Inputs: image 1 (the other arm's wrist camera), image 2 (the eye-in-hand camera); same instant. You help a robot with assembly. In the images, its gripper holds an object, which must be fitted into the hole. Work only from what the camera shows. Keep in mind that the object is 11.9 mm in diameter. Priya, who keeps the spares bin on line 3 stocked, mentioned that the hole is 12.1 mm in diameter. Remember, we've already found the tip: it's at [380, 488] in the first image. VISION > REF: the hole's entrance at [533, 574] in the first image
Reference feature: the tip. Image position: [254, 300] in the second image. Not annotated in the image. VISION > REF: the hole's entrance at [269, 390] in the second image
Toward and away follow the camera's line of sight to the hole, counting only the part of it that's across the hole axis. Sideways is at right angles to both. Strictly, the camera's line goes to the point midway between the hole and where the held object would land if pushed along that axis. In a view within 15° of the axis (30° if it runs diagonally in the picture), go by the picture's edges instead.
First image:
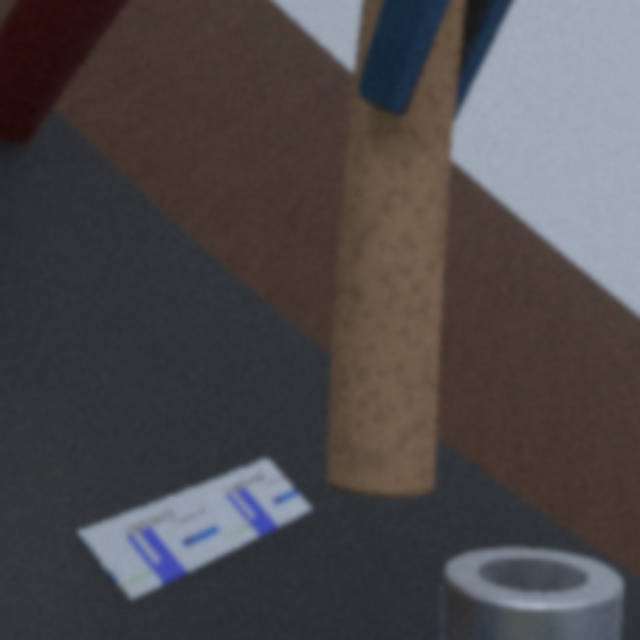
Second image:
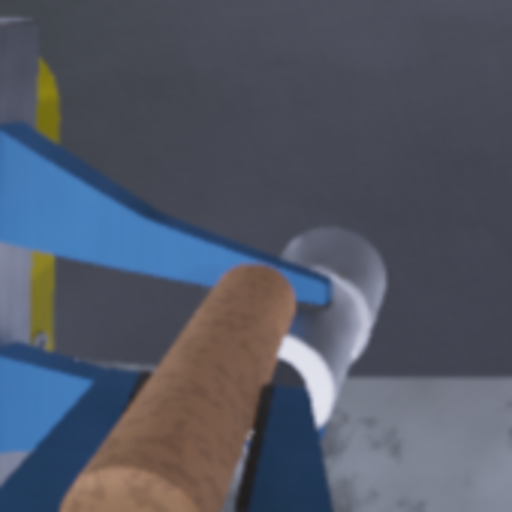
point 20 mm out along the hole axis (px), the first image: [542, 399]
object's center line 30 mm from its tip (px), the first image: [393, 219]
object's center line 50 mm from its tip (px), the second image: [194, 416]
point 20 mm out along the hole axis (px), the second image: [242, 438]
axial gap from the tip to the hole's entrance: 8 mm
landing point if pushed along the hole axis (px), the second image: [265, 286]
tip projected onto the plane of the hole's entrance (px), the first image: [378, 555]
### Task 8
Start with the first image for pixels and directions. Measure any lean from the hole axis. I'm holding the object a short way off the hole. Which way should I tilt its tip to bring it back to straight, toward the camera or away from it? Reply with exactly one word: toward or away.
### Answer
away
